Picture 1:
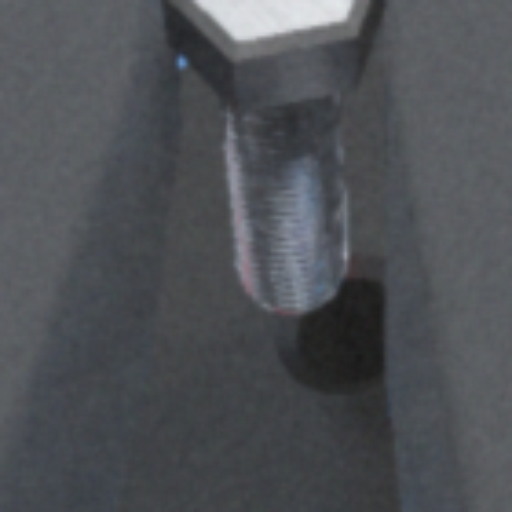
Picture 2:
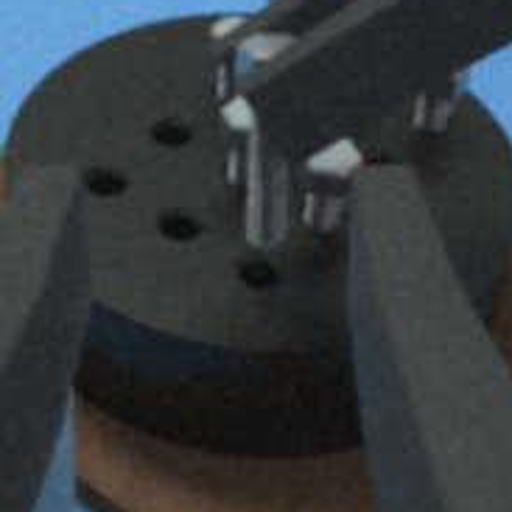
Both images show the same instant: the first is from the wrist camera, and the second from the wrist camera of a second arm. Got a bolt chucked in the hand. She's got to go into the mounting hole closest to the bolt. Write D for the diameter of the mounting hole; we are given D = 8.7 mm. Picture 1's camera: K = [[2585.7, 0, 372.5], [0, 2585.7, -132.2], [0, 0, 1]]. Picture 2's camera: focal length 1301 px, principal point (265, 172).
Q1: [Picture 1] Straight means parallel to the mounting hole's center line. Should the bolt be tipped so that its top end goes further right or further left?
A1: left

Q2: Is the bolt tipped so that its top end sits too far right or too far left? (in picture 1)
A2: right

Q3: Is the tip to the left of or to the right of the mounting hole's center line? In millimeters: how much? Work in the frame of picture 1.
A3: Left, 1 mm

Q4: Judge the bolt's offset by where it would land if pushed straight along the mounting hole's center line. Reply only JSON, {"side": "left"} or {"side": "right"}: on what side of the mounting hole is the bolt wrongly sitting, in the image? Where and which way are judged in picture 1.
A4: {"side": "left"}
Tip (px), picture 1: (291, 266)
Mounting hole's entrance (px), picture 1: (346, 323)
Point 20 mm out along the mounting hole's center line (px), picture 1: (272, 208)
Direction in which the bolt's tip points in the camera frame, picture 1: [0.00, 0.55, 0.83]
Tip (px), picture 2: (265, 238)
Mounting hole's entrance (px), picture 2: (260, 270)
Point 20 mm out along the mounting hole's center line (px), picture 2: (268, 201)
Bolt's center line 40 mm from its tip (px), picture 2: (272, 60)
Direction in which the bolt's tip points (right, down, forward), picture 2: [-0.03, 0.90, 0.44]
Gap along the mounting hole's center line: 11 mm
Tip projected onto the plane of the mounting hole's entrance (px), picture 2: (261, 274)
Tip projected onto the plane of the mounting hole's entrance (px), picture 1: (331, 325)
